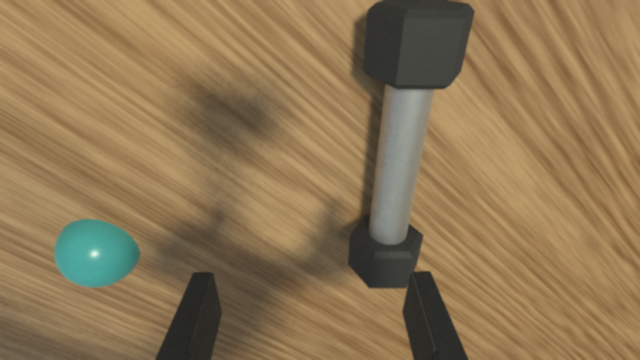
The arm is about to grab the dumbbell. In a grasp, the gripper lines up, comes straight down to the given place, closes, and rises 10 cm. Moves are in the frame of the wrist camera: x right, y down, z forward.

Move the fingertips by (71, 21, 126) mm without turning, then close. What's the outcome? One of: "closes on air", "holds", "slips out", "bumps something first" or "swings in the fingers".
bumps something first
